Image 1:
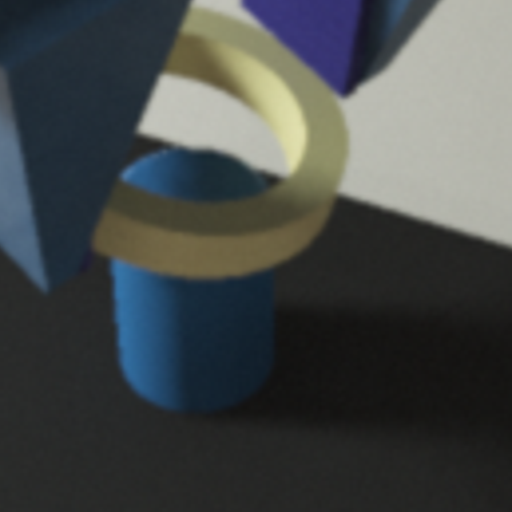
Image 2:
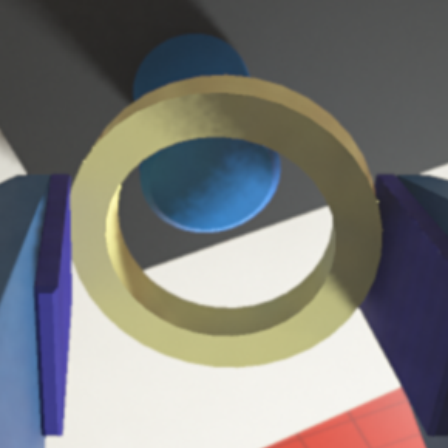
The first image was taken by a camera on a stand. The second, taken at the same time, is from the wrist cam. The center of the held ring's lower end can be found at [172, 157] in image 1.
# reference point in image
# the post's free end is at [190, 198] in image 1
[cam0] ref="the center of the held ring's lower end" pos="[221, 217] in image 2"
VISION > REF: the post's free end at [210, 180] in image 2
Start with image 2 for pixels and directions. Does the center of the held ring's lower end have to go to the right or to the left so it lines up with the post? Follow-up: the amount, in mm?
Left, 0.3 mm

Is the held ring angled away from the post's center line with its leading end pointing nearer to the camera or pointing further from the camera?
Further

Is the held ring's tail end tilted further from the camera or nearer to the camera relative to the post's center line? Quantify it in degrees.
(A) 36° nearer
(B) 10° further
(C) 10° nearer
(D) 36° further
C

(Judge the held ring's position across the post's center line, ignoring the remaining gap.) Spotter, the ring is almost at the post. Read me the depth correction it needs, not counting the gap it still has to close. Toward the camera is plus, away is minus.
+2.0 mm

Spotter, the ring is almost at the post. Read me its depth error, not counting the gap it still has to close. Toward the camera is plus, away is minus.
-2.0 mm

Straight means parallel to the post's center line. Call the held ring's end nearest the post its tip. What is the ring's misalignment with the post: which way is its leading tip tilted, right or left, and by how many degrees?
Right, 10 degrees

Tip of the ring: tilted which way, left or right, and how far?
10° to the right
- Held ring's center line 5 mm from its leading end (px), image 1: [182, 124]
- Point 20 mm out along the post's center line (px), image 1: [184, 69]
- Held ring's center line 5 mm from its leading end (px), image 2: [217, 237]
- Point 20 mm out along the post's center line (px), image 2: [232, 279]
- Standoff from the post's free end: 5.8 mm
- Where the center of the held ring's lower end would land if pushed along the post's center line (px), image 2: [215, 192]
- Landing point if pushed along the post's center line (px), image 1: [174, 193]
